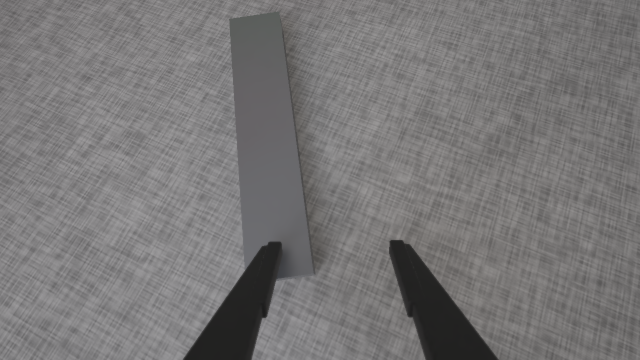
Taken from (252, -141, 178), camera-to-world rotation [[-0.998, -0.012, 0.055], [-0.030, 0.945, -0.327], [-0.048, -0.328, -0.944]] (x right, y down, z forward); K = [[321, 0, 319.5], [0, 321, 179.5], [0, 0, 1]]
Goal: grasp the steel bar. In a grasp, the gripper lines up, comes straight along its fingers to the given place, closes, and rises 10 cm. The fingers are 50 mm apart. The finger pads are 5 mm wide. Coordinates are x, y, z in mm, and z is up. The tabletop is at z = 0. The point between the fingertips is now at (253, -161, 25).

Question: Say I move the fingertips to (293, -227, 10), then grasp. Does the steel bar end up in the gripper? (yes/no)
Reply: yes

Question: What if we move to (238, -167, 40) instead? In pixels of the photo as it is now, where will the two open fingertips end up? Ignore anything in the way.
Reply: (311, 229) and (429, 227)

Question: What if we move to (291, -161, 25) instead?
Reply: (202, 246) and (306, 244)

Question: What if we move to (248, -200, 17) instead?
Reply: (298, 175) and (392, 173)

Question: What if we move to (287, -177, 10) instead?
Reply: (226, 219) and (319, 217)

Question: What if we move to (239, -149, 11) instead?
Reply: (312, 275) and (413, 274)

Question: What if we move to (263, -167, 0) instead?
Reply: (271, 241) and (361, 240)

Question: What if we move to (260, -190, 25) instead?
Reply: (271, 187) and (371, 185)
